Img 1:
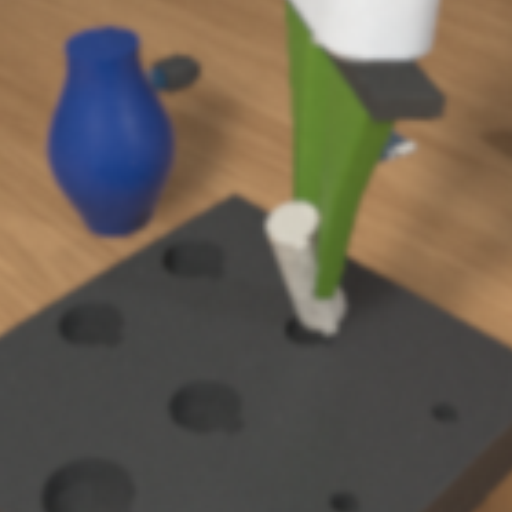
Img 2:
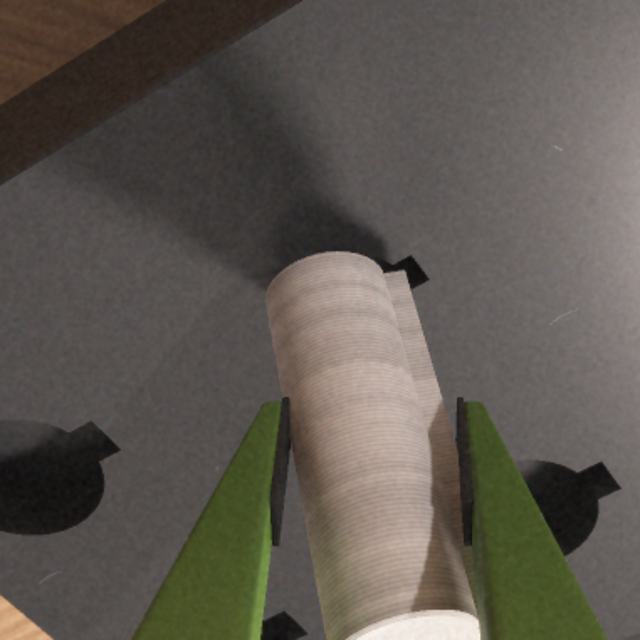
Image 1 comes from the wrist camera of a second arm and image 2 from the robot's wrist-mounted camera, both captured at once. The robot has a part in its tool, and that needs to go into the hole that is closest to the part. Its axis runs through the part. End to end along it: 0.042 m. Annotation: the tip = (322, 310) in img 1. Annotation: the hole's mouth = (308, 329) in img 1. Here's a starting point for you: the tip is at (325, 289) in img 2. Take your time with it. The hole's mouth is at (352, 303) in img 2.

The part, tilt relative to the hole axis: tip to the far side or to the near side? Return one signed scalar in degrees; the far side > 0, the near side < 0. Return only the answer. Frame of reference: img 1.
14
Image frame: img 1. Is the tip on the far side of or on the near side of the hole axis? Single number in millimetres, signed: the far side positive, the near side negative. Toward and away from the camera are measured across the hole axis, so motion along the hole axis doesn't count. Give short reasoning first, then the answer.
Img 1: tip at (322, 310), hole at (308, 329)
Img 2: tip at (325, 289), hole at (352, 303)
Let g be the gap along the axis, d the offset away from img 1's camera, and s the offset to the right in img 1
s ≈ 3.9 mm
In img 1 it looks 5.9 mm out along the axis: 0.75 g + 0.67 d - 0.01 s = 5.9
In img 2 it looks -3.1 mm across the axis (right is positive): -0.95 d + 0.31 s = -3.1
Solving: g = 3.9 mm, d = 4.5 mm
Answer: 4.5
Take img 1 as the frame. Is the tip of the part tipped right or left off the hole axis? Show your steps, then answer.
Tip at (322, 310)
30 mm back along its center line: (301, 249)
If it were straight, that would be at (324, 229)
The difference has a component of 22.6 px left
At about 3.56 px/mm, that's 22.6 / 3.56 = 6.3 mm
Its tail end leans asin(6.3 / 30) = 12° that way, so its tip points right
Answer: right
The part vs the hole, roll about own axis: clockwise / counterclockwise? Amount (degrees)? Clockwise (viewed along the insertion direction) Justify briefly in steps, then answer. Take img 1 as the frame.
Across its tip, its midline runs from (300, 318) to (343, 302)
Matched to the hole, that would run from (307, 326) to (336, 294)
So it's rolled about 32° clockwise
Answer: clockwise, 32 deg
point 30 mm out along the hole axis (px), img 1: (310, 249)
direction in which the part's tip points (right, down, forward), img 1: [0.10, 0.54, 0.84]
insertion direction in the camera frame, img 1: [-0.10, 0.74, 0.67]
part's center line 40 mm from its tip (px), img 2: (401, 624)
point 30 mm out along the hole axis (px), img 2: (358, 485)
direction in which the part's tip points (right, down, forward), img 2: [-0.21, -0.70, 0.68]
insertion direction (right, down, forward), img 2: [-0.04, -0.49, 0.87]
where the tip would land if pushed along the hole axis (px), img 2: (325, 270)
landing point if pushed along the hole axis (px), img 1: (321, 319)
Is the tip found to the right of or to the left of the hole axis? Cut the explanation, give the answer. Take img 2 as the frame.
left
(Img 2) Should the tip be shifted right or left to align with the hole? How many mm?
right, 3.2 mm
